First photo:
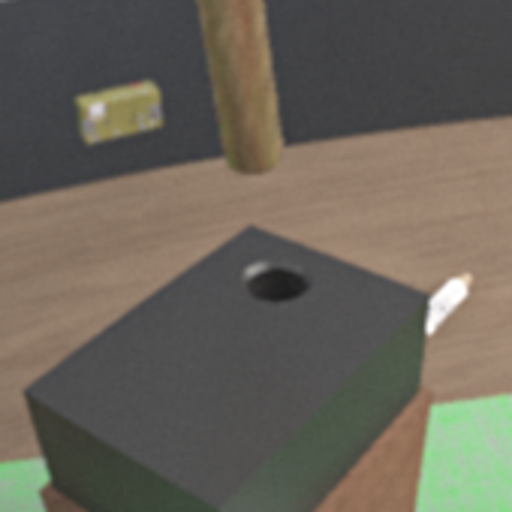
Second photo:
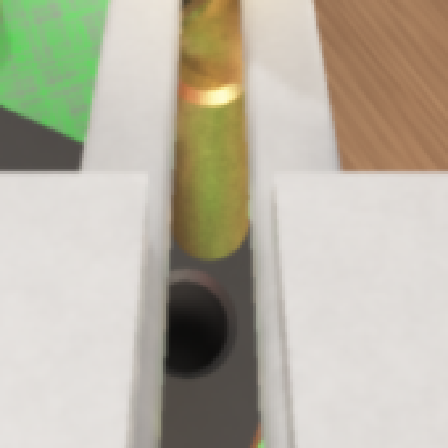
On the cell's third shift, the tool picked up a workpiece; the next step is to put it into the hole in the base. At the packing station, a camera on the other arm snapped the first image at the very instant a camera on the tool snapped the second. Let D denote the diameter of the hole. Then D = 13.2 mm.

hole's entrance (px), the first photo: [276, 280]
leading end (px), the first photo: [255, 163]
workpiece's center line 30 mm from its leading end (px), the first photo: [233, 24]
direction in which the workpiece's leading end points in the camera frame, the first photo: [0.06, 0.67, 0.74]
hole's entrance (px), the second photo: [187, 322]
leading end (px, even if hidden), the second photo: [209, 223]
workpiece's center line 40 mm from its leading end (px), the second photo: [208, 59]
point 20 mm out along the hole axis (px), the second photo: [200, 274]
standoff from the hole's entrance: 28 mm
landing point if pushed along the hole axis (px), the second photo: [189, 294]
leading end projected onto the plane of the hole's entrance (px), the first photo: [258, 277]
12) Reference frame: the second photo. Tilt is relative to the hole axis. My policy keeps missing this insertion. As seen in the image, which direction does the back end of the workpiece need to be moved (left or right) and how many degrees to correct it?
Right, 8 degrees
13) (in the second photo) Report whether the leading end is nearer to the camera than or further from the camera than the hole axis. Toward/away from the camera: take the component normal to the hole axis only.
further
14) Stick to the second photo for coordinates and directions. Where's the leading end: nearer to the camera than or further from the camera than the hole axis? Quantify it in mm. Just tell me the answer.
further, 4 mm
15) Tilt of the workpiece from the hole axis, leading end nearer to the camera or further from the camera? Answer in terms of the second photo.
nearer
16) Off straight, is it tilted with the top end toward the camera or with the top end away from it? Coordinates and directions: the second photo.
Top away
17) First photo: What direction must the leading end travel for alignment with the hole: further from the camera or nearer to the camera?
nearer
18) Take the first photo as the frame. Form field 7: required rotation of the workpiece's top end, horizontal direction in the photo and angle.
Right, 7°
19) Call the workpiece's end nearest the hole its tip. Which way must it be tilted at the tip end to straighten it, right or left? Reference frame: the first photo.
left
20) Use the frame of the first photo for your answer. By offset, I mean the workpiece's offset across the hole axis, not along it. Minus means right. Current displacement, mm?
4 mm
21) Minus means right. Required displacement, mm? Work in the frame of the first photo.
-4 mm
